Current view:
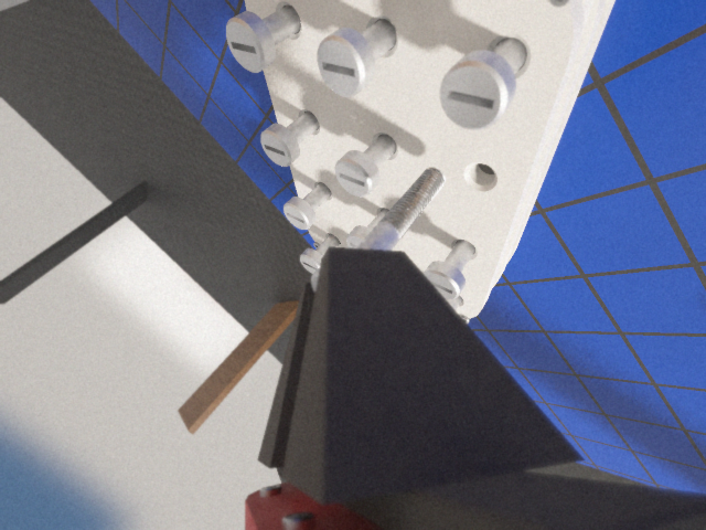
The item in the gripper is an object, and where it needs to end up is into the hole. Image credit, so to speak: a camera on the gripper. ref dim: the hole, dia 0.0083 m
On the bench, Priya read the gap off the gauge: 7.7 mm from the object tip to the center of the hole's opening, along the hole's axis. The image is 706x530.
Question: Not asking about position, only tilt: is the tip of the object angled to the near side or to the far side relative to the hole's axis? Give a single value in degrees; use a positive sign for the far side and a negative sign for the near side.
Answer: 3

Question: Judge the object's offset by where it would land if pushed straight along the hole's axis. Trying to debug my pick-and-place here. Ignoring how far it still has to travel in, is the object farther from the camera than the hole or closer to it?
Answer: Farther

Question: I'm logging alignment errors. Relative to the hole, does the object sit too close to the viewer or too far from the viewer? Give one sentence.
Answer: It sits too far from the viewer.

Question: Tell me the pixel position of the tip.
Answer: (434, 177)

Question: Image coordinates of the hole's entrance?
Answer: (480, 177)

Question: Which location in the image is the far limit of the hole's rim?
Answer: (473, 185)

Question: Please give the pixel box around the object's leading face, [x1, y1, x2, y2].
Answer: [423, 166, 445, 187]

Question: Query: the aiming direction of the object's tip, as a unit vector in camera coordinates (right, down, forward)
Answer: [0.57, -0.65, 0.50]

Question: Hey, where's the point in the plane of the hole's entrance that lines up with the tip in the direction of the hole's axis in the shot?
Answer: (445, 164)

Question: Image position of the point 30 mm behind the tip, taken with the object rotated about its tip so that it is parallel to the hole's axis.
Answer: (384, 237)
